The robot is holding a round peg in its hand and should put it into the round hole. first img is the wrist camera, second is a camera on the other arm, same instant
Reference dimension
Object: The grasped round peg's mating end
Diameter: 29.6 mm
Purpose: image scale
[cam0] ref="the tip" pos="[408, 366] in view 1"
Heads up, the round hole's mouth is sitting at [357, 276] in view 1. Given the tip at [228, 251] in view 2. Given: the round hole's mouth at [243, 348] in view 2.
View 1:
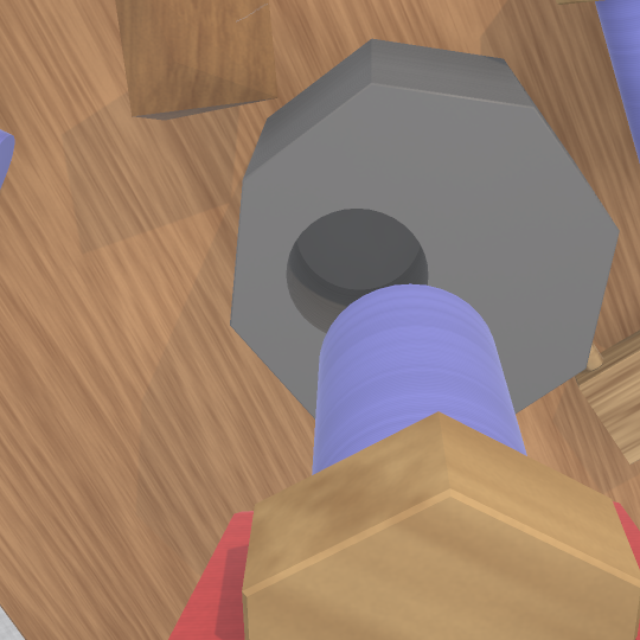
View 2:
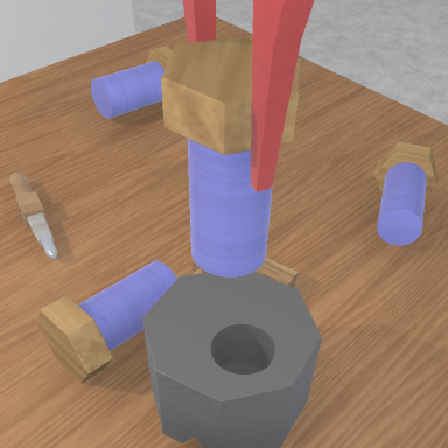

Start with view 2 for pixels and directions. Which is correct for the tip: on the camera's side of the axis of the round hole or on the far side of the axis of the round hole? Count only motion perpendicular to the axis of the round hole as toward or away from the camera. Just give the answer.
far side
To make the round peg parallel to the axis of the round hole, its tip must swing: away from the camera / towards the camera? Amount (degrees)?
away, 1°
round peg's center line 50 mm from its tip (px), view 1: [428, 552]
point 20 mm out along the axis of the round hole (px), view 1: [356, 314]
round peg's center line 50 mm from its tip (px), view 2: [232, 133]
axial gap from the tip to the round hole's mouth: 5.2 cm
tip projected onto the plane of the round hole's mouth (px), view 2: [225, 337]
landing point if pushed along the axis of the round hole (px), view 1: [400, 255]
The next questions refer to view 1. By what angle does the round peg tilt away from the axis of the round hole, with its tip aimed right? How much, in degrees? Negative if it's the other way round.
-1
